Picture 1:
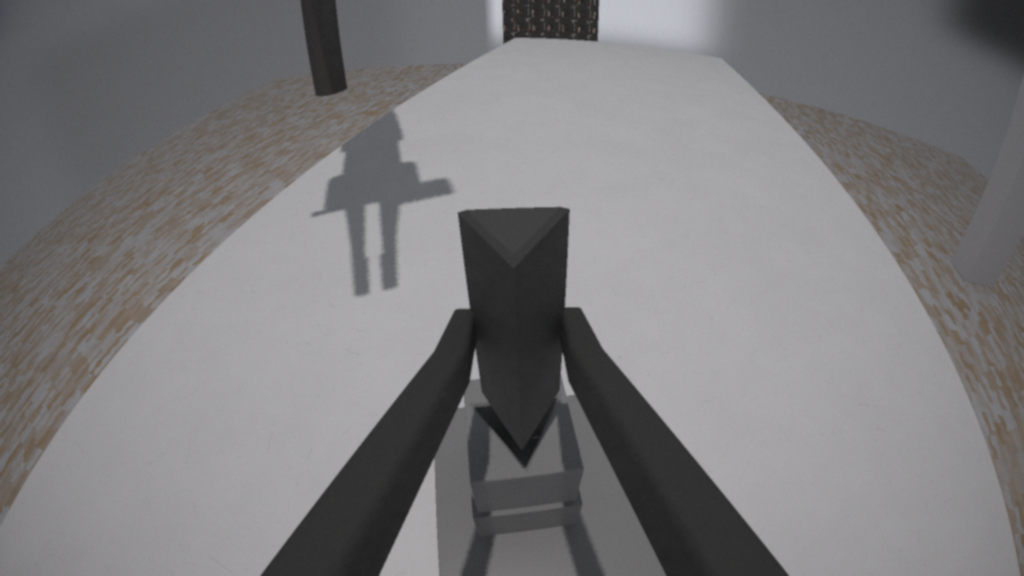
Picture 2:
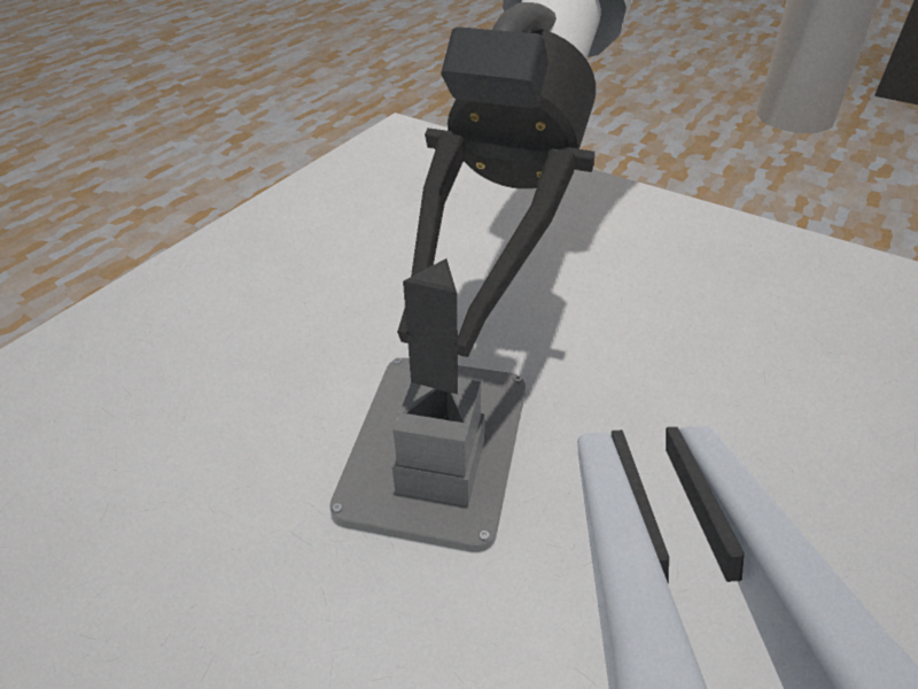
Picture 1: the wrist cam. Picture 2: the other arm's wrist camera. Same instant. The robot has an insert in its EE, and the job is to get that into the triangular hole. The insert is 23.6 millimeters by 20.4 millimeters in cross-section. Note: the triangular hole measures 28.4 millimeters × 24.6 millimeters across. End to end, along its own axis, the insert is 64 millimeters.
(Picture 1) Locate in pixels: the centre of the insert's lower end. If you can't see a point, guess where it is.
x=521, y=412

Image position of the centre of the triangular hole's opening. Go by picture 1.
x=519, y=421

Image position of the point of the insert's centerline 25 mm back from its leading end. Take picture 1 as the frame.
x=518, y=355

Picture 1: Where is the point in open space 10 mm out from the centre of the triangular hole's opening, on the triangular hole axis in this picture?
x=518, y=404

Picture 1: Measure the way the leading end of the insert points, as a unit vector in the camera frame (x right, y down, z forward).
[0.03, 0.77, 0.63]

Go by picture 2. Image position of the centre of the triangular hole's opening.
x=438, y=404

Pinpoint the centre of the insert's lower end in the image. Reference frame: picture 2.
x=439, y=380

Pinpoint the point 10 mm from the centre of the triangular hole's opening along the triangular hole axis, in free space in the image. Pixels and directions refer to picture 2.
x=437, y=390

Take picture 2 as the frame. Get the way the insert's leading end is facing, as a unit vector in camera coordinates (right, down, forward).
[0.01, 0.72, 0.70]

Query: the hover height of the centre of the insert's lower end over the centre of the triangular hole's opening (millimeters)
12.3

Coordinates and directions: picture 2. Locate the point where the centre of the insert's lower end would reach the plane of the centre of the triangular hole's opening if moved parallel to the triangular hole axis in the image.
x=440, y=397

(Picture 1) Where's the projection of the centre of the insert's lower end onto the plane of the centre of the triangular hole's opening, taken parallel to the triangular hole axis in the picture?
x=521, y=433

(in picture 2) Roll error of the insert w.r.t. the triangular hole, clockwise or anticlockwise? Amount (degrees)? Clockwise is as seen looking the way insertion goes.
7 deg clockwise

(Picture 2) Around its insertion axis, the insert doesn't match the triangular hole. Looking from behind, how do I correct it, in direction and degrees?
Counter-clockwise by 7°

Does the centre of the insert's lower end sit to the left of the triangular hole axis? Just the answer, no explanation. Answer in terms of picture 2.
no

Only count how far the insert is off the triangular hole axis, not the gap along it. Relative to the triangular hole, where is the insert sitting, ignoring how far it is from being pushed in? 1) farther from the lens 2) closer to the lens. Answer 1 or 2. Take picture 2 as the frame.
1

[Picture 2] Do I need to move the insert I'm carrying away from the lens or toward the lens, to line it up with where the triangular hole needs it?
I need to move it toward the lens.

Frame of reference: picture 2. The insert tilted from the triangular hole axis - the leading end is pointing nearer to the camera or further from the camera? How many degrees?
1 deg further

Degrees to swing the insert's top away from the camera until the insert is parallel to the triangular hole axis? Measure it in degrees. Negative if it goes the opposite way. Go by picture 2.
1

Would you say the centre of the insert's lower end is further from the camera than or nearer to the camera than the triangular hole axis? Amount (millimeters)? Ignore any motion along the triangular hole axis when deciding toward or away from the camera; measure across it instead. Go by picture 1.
4.3 mm nearer

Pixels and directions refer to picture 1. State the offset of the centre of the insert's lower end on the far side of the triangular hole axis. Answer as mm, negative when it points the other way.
-4.3
